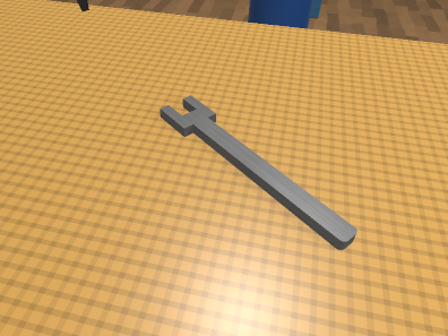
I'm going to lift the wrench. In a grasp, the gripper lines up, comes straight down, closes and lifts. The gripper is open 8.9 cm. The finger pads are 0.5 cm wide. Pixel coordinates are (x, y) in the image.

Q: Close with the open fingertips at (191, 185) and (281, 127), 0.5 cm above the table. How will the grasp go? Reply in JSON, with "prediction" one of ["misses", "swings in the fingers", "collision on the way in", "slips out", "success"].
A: {"prediction": "success"}
